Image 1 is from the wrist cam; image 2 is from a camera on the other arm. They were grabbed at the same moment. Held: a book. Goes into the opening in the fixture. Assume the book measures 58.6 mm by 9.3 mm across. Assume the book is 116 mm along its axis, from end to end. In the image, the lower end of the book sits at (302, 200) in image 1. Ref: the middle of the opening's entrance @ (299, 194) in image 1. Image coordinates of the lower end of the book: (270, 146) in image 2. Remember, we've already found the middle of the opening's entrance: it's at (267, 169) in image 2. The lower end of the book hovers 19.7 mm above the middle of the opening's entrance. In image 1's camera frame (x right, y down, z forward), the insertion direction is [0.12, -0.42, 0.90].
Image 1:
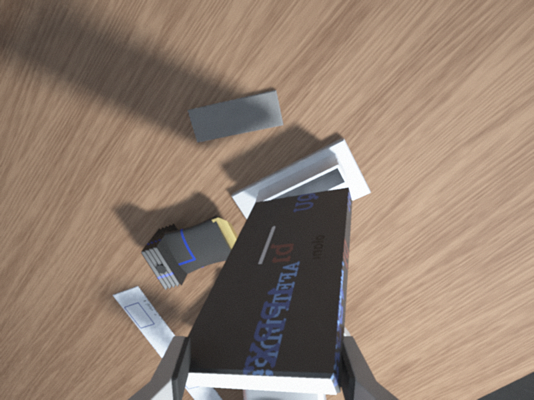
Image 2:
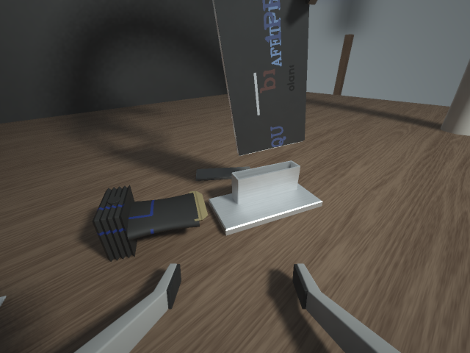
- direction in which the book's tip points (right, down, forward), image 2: [0.15, 0.82, 0.56]
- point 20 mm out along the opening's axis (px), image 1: (298, 208)

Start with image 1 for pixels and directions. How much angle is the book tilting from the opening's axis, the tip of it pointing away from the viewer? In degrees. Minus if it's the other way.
-7

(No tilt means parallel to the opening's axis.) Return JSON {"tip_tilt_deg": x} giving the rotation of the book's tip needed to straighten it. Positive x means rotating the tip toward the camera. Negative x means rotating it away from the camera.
{"tip_tilt_deg": -7}

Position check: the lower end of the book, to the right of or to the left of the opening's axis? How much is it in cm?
0.18 cm right

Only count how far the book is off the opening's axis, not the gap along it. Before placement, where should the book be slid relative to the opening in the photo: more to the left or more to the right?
It should be slid more to the left.
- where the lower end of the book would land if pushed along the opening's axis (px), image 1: (302, 187)
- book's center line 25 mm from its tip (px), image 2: (268, 119)
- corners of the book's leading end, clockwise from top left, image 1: (256, 202), (348, 187), (351, 198), (260, 212)
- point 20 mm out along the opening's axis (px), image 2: (268, 148)

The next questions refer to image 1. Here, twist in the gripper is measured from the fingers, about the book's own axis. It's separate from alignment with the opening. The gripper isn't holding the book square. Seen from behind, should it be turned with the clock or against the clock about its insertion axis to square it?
It should be turned with the clock.

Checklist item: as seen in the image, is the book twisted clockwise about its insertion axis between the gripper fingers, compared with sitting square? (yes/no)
No

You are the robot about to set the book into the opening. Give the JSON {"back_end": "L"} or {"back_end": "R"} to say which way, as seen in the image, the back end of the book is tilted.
{"back_end": "L"}

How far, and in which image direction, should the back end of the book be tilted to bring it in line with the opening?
8° to the right

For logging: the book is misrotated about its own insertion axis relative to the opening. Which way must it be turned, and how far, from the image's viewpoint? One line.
counterclockwise 12 degrees

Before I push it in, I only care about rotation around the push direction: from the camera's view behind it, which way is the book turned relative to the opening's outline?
Clockwise

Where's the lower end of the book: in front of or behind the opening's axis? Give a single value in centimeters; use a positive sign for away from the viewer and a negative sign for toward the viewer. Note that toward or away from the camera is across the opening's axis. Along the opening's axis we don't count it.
-0.53
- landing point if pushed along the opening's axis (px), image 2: (268, 166)
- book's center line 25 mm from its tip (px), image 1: (295, 224)

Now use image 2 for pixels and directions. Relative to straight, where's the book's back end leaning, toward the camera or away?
It's leaning toward the camera.
